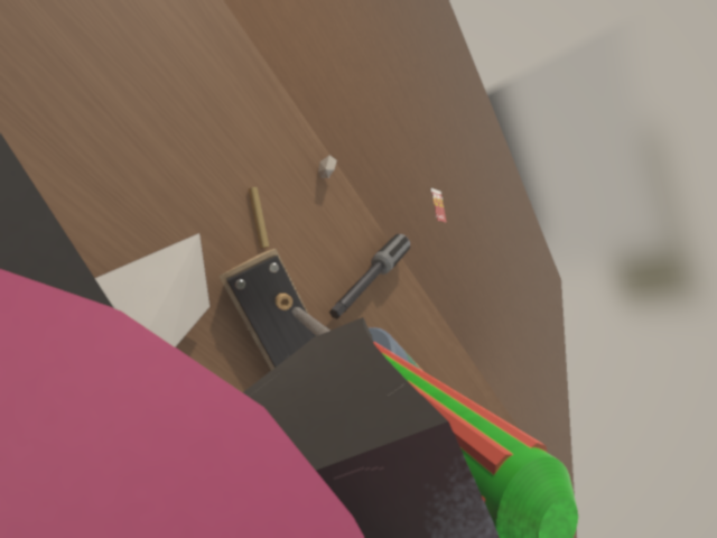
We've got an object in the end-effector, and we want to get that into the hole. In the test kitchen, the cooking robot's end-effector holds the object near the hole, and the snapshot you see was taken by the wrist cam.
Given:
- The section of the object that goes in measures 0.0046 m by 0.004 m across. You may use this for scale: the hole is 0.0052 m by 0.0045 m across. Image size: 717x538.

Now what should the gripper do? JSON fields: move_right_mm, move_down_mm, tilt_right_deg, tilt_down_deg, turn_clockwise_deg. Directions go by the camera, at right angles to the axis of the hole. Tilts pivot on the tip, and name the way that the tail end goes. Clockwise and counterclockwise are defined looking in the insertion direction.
{"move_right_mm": -0.1, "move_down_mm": 0.1, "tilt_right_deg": 0, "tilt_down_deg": 0, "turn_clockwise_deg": 0}
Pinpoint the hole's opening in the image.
x=284, y=302
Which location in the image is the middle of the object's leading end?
x=296, y=311
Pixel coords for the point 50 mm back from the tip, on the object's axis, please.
x=326, y=336
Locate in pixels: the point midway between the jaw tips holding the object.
x=358, y=366
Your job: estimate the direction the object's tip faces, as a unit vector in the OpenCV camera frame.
[-0.38, -0.05, 0.92]
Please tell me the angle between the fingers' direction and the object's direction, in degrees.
25°
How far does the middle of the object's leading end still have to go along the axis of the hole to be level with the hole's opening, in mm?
Unclear from nearly end-on: about 19 to 40 mm. A look from the side would settle it.
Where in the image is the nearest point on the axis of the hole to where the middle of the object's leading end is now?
x=296, y=311
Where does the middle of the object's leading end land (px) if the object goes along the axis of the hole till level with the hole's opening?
x=285, y=302
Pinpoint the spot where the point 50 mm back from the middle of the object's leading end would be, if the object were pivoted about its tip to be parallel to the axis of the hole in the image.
x=326, y=336
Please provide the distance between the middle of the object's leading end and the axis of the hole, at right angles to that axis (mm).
0 mm
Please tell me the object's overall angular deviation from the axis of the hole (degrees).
0°
